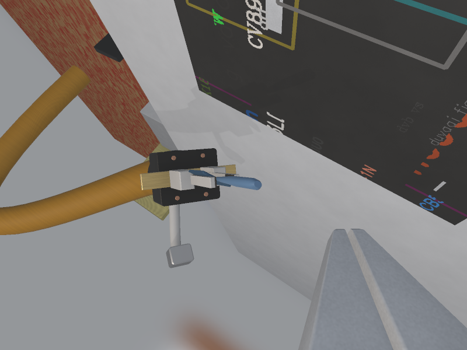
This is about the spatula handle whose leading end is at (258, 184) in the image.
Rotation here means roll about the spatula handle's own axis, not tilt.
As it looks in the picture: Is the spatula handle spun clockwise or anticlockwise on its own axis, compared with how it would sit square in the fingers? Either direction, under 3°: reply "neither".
clockwise

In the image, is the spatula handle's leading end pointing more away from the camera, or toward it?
toward

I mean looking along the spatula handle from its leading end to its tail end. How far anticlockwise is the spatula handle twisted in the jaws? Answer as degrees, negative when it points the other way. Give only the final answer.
-30.5
